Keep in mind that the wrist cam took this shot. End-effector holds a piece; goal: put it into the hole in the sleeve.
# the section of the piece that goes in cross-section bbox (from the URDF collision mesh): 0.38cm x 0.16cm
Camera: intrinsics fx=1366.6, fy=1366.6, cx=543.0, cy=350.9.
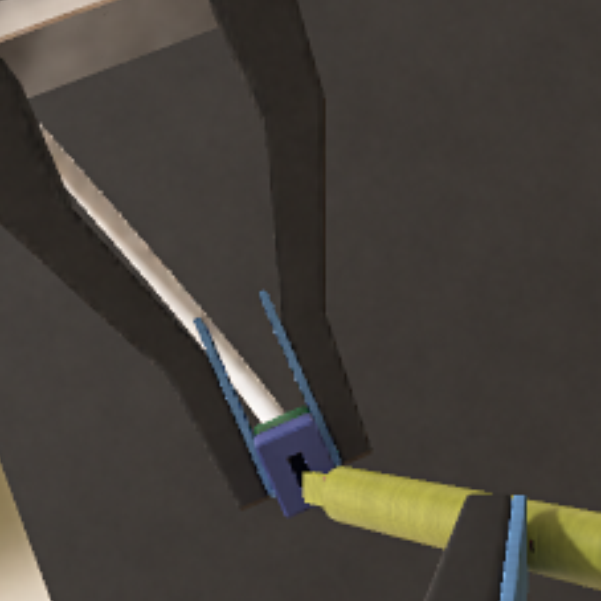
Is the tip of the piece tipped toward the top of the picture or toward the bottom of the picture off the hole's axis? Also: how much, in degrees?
Down, 2°

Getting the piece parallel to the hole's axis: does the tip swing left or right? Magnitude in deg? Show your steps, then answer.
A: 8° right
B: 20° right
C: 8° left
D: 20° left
Tip at [308, 486]
50 mm back along its center line: [509, 531]
If it were straight, that would be at [334, 565]
The difference has a component of 178.9 px right
At about 10.32 px/mm, that's 178.9 / 10.32 = 17.3 mm
Its tail end leans asin(17.3 / 50) = 20° that way, so its tip points left
=> B

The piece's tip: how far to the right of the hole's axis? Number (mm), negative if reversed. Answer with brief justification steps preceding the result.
Tip at [308, 486], hole at [300, 469]
Gap along the axis ≈ 8.2 mm
Pushed straight in, it lands at [305, 477]
Its miss has a component of 4.2 px right
Scale that way ≈ 7.49 px/mm
Offset = 4.2 / 7.49 = 0.6 mm
=> 0.6

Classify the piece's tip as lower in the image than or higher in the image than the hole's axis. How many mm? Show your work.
Tip at [308, 486], hole at [300, 469]
Gap along the axis ≈ 8.2 mm
Pushed straight in, it lands at [305, 477]
Its miss has a component of 8.1 px toward the bottom of the picture
Scale that way ≈ 7.34 px/mm
Offset = 8.1 / 7.34 = 1.1 mm
=> Lower, 1.1 mm

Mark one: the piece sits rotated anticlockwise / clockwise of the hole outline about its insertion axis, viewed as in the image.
clockwise

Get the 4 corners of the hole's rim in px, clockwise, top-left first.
[287, 458], [301, 452], [314, 480], [299, 487]

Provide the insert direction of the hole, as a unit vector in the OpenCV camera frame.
[-0.22, -0.05, 0.97]

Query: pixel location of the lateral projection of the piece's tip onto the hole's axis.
[303, 478]
